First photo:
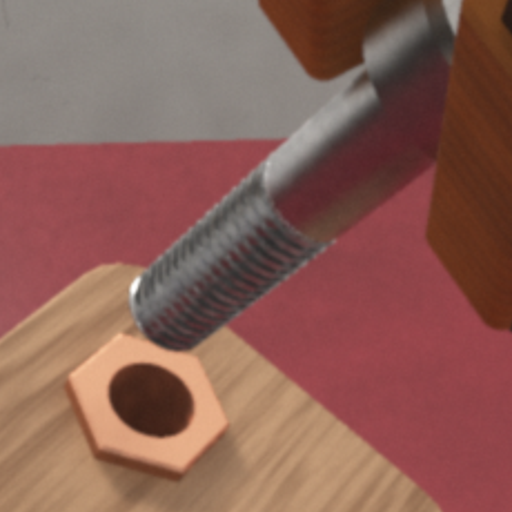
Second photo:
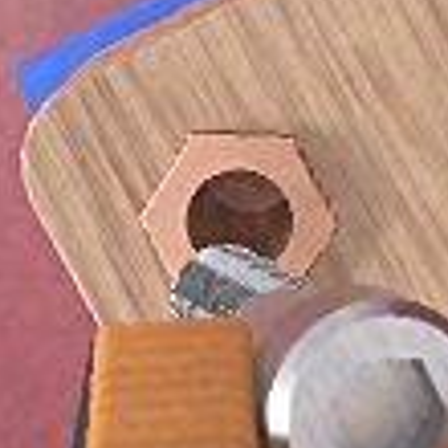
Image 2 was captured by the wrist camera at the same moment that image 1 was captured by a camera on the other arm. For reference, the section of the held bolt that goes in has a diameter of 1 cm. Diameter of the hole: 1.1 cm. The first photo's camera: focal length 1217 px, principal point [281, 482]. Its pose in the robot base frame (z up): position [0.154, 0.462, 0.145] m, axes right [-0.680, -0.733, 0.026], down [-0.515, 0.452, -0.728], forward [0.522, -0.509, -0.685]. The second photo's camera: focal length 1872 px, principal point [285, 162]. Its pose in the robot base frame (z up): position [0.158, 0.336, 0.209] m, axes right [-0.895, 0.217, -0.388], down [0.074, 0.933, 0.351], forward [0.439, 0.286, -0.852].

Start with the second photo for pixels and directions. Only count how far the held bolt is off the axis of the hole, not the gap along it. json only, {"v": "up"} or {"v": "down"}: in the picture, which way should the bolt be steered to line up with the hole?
{"v": "up"}
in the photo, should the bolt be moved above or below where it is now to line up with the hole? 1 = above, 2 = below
1
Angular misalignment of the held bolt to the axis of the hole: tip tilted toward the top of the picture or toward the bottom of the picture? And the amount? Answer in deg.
5° down
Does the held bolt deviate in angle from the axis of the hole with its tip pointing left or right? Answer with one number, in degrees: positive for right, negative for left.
-15
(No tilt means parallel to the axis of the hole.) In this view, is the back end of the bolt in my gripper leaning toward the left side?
No
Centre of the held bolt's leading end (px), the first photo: [167, 312]
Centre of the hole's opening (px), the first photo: [152, 399]
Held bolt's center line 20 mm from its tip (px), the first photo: [268, 227]
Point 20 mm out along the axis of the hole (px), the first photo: [208, 296]
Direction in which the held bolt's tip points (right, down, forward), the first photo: [-0.56, 0.30, 0.78]
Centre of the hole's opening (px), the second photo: [239, 222]
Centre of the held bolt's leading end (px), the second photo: [221, 295]
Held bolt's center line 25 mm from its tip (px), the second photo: [285, 342]
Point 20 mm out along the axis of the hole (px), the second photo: [230, 268]
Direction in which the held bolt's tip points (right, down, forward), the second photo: [-0.24, -0.08, 0.97]
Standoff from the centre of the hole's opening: 16.6 mm
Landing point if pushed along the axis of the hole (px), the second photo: [229, 255]
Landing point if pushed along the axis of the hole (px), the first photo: [123, 397]
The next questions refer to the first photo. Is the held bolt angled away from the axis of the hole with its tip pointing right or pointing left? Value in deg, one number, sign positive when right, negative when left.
-14
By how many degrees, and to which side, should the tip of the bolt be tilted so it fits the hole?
14° to the right
